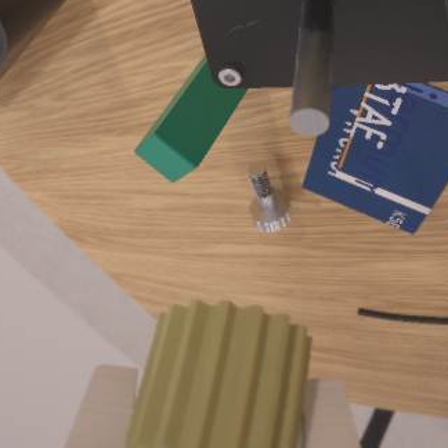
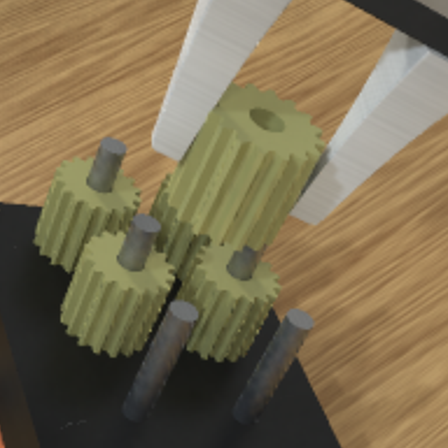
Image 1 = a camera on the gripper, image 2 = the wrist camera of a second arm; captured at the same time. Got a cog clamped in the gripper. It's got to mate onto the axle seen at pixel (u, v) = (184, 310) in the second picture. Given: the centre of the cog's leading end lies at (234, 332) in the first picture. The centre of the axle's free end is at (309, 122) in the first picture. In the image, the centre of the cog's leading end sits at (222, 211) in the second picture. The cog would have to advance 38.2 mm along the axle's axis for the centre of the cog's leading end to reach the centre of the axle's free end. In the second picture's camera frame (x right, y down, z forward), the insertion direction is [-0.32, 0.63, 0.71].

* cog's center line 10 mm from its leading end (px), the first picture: (223, 387)
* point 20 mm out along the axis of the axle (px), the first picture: (299, 210)
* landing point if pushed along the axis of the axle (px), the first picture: (266, 159)
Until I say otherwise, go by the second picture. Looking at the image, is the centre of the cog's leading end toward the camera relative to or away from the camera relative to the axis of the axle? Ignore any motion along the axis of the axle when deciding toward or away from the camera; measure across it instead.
toward
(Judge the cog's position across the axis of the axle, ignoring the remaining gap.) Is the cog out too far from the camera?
No
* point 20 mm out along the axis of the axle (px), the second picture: (214, 248)
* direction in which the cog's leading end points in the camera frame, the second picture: [-0.33, 0.62, 0.71]
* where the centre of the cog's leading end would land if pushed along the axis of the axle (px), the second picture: (161, 339)
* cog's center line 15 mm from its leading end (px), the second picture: (250, 154)
